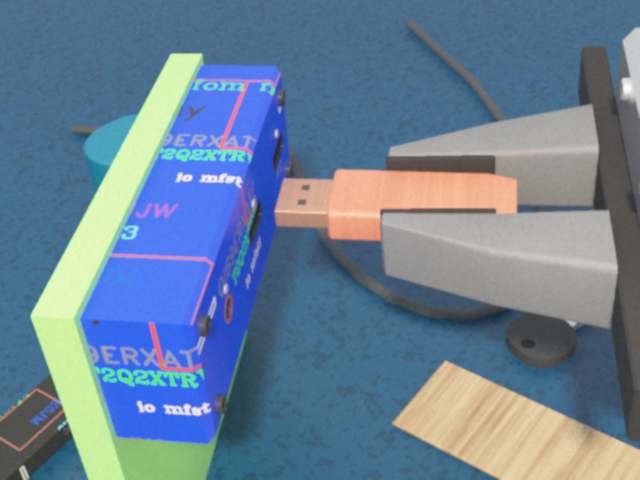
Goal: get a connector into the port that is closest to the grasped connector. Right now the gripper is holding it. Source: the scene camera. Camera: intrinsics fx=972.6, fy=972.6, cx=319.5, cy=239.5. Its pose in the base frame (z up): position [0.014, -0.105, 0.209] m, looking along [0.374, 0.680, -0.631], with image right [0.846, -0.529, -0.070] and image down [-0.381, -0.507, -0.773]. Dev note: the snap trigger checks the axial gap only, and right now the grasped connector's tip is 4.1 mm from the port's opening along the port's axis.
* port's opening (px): (255, 222)
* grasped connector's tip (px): (279, 201)
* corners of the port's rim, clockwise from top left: (260, 196), (262, 214), (251, 249), (248, 231)
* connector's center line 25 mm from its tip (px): (390, 205)
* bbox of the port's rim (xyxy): [248, 196, 262, 249]
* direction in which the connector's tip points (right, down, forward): [-0.99, -0.04, 0.16]
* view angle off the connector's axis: 79°
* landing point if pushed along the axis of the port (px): (261, 201)

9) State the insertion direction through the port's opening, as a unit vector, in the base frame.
[-0.76, 0.65, 0.00]

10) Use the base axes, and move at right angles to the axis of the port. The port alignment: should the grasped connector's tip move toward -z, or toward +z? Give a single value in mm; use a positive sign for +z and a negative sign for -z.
-0.4

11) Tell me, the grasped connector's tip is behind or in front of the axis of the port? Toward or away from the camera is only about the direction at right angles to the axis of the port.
behind

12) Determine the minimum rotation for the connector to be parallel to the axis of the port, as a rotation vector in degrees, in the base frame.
[0, 0, 0]
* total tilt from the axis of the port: 0°
